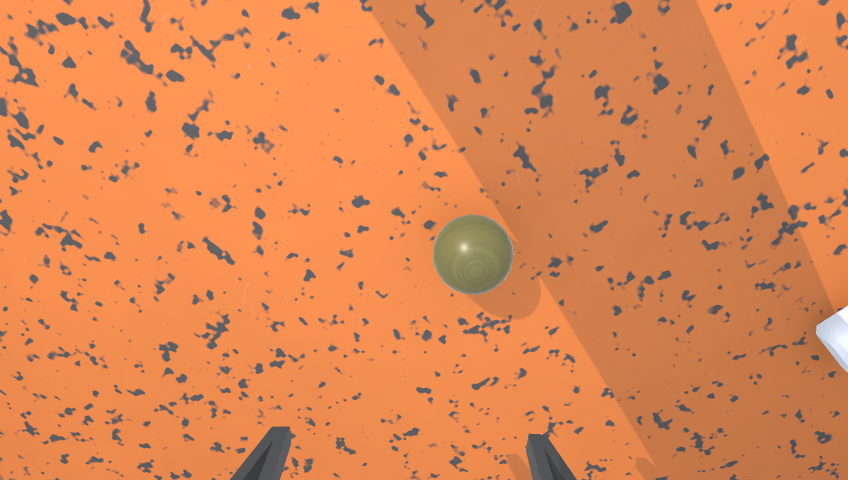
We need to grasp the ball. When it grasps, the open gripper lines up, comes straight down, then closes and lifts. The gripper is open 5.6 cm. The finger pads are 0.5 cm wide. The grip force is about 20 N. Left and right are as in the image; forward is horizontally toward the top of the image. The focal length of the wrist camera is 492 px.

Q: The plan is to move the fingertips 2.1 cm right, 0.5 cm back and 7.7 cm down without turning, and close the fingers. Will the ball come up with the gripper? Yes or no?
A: No

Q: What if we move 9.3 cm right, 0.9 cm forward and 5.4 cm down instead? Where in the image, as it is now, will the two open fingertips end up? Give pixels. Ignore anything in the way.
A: (610, 291) and (778, 297)

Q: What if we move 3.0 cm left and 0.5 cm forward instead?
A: (157, 418) and (399, 425)
